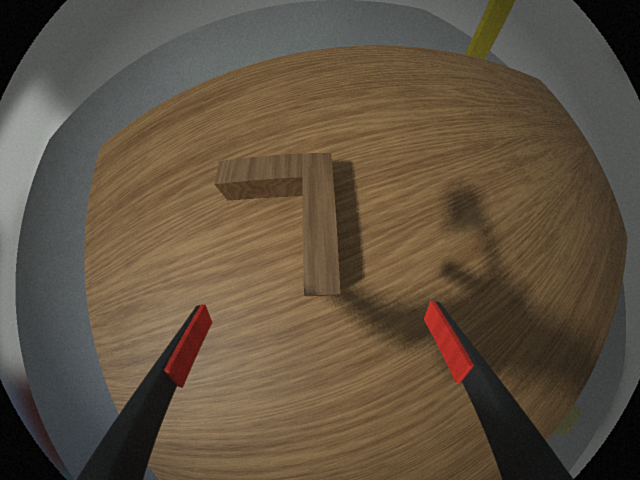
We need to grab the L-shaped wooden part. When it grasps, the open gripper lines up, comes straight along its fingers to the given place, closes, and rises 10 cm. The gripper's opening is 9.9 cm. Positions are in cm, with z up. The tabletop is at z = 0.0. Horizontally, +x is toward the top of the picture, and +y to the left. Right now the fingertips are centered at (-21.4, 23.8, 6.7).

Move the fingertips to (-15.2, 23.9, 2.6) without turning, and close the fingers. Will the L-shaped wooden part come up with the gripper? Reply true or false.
true

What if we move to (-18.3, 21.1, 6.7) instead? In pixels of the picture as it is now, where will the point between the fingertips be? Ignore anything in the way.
(378, 246)

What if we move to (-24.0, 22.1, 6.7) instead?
(358, 374)

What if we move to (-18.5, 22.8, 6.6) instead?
(340, 253)

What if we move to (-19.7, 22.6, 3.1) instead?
(338, 285)

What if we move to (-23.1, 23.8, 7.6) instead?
(318, 362)

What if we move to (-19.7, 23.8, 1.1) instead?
(317, 287)
